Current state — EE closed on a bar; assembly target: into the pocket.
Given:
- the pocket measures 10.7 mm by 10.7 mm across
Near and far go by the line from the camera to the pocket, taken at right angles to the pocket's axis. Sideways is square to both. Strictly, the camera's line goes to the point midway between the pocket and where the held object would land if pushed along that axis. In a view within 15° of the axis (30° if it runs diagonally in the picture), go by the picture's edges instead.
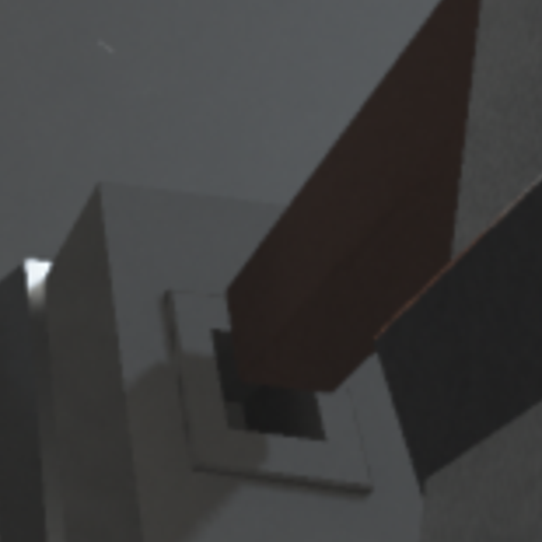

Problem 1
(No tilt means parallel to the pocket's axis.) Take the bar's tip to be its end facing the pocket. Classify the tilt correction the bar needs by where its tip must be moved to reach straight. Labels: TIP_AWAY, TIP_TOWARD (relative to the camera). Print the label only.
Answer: TIP_TOWARD
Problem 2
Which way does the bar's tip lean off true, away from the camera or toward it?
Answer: Away
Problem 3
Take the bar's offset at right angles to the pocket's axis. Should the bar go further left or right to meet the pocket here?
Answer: right
